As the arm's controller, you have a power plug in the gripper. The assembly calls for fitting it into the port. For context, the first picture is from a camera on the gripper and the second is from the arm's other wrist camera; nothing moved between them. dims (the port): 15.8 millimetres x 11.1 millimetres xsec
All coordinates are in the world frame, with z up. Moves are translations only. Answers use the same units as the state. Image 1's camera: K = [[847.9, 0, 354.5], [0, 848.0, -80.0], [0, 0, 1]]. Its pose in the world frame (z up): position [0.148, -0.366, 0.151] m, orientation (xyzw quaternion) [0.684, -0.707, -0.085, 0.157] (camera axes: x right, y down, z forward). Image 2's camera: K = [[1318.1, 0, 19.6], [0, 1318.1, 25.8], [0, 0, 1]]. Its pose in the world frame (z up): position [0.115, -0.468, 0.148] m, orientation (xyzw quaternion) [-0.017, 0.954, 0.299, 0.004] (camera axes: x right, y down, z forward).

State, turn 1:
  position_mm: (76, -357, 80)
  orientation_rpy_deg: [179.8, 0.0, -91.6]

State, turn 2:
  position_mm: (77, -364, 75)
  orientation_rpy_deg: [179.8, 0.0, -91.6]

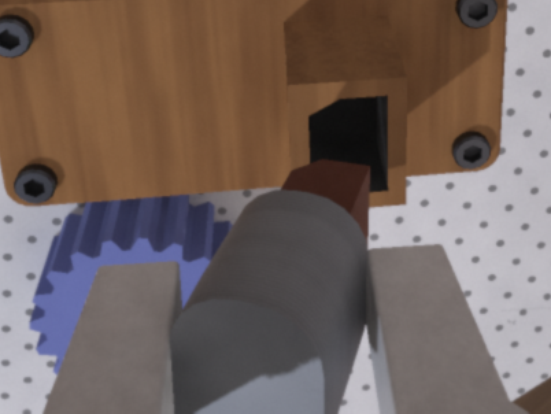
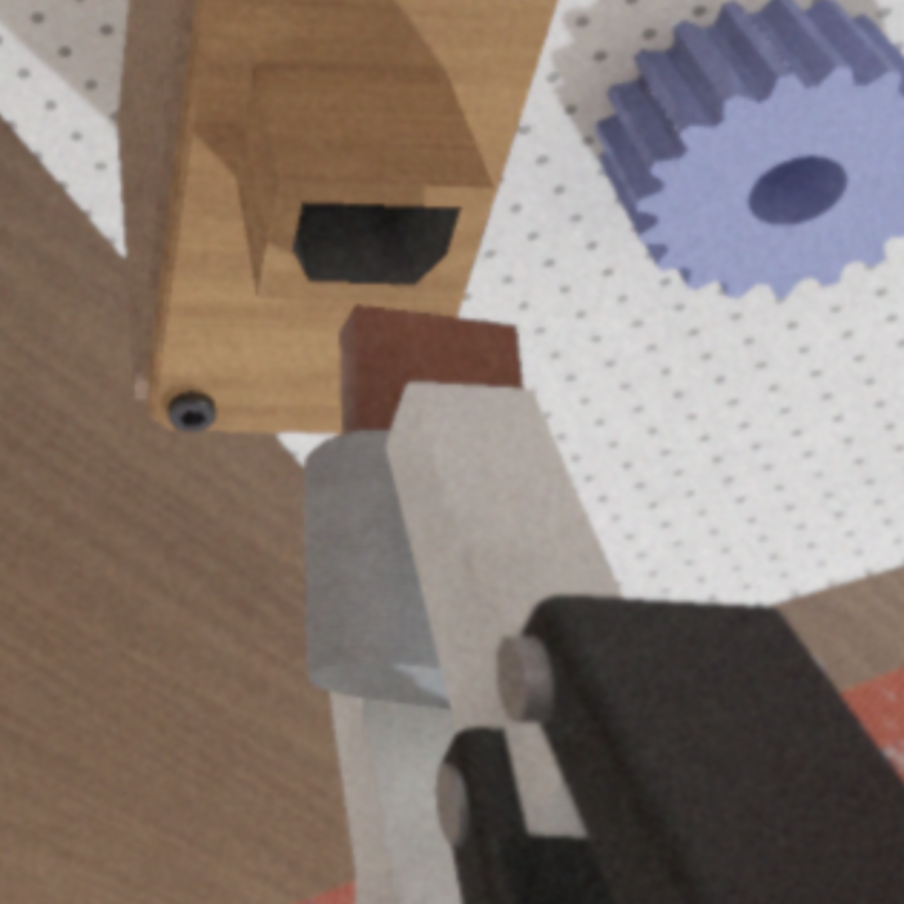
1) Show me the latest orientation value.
[179.8, 0.0, -91.6]
